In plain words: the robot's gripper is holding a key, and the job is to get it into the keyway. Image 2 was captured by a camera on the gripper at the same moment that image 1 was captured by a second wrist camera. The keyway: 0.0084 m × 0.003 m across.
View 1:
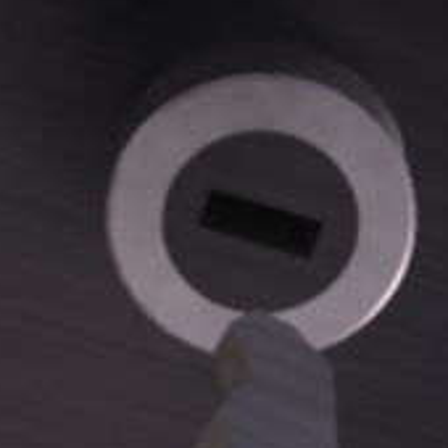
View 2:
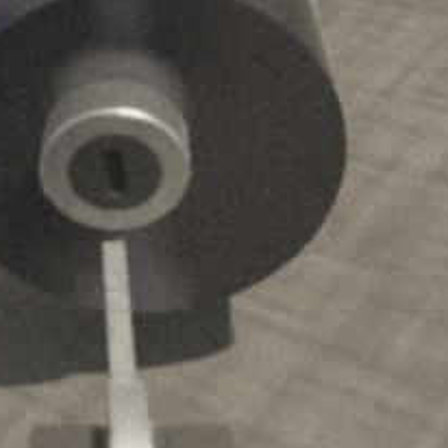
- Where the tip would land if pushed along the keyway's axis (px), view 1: [262, 224]
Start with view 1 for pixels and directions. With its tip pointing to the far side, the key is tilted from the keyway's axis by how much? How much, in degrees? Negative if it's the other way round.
-3
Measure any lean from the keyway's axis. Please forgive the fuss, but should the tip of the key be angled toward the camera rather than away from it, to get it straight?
No
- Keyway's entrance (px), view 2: [114, 173]
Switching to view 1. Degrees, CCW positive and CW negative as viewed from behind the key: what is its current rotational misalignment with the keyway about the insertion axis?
-8°
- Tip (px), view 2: [112, 250]
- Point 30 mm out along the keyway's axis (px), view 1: [264, 430]
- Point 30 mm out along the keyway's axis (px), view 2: [111, 316]
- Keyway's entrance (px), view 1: [260, 223]
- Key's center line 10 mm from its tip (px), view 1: [262, 418]
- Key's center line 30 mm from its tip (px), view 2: [125, 426]
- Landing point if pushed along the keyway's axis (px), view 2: [114, 172]
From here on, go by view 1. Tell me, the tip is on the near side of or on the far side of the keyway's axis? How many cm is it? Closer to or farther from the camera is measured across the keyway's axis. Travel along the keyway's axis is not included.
0.0 cm
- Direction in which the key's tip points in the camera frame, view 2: [-0.06, -0.58, 0.81]
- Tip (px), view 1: [264, 333]
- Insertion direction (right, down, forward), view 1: [0.02, -0.37, 0.93]
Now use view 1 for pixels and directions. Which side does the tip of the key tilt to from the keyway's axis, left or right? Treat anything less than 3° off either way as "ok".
ok
